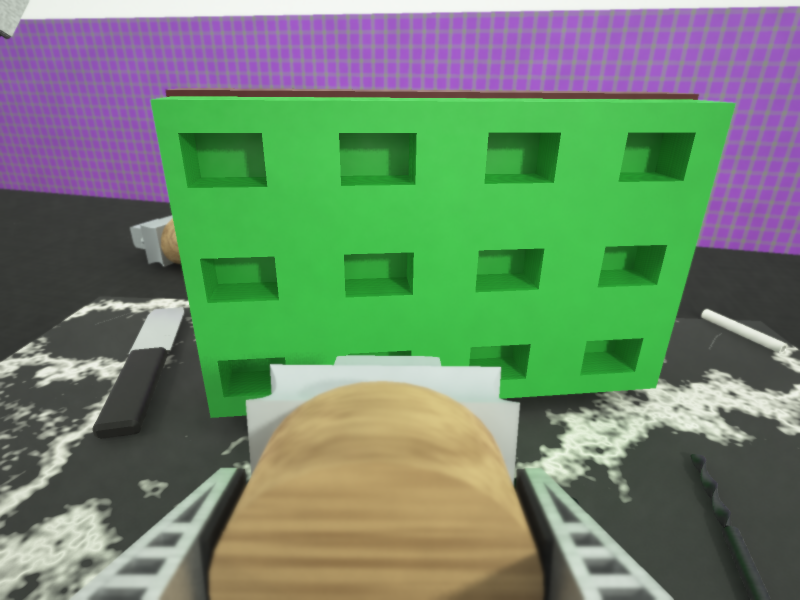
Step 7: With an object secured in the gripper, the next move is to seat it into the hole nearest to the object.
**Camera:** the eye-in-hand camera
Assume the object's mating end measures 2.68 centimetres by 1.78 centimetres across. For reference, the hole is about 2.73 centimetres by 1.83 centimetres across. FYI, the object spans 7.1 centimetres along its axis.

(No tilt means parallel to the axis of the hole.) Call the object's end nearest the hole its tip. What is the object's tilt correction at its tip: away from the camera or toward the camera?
The tip needs 12° toward the camera.
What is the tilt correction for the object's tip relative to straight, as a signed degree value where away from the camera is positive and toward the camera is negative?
-12°
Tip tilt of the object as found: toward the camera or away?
As found, the tip is tilted 12° away from the camera.
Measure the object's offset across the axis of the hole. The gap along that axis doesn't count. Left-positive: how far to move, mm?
-3.6 mm
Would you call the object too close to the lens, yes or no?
No
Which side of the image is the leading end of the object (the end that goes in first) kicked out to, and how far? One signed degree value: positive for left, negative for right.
-5°
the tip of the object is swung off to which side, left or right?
right
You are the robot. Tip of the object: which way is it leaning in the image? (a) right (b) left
a
